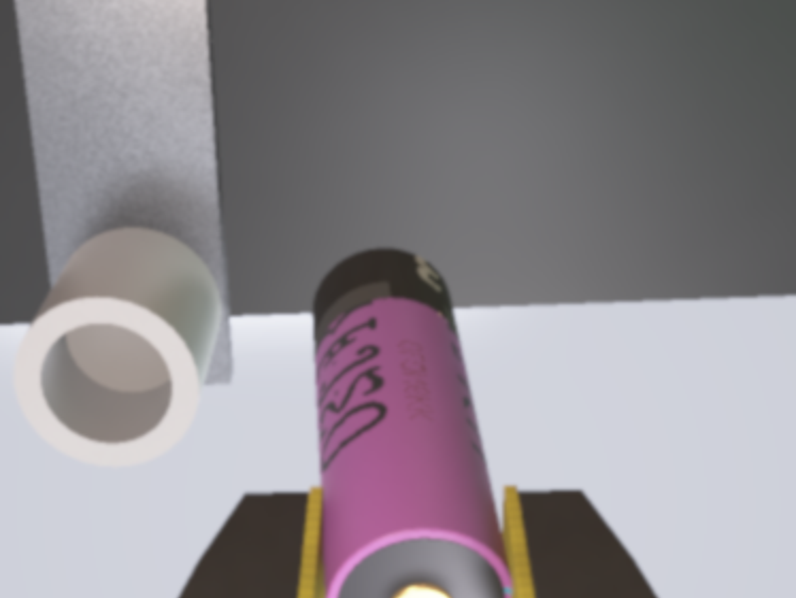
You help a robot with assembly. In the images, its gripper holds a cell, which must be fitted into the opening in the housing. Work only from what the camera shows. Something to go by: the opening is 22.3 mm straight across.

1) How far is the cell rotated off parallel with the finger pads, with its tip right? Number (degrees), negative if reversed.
-4
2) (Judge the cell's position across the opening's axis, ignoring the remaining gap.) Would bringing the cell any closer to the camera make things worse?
Yes
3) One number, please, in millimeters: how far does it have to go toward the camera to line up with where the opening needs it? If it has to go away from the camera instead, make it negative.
-33 mm
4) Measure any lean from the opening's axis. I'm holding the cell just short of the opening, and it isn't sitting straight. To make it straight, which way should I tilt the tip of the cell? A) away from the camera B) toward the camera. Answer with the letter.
A
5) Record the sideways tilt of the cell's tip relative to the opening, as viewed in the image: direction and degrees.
Left, 5°
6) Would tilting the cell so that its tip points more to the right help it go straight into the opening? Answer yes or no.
yes
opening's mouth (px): (106, 384)
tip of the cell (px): (382, 310)
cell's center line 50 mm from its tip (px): (407, 502)
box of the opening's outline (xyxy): [40, 323, 172, 443]
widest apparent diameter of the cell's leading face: 140 px
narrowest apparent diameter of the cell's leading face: 124 px
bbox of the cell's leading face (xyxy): [312, 247, 451, 371]
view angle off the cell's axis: 28 degrees
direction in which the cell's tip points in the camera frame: [-0.07, -0.58, 0.81]
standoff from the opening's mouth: 21 mm
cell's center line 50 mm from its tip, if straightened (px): (379, 462)
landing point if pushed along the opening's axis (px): (382, 264)
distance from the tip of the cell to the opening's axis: 52 mm
